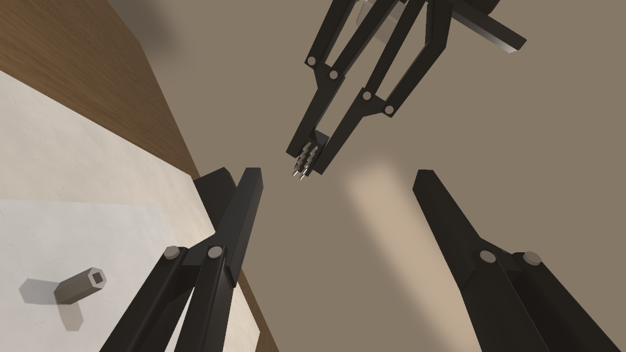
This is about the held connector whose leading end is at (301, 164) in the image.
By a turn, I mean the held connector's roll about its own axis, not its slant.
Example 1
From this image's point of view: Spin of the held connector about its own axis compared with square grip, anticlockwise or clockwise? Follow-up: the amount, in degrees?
anticlockwise, 5°
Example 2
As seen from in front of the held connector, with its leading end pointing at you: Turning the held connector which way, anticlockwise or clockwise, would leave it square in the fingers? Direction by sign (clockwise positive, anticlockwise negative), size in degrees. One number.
5
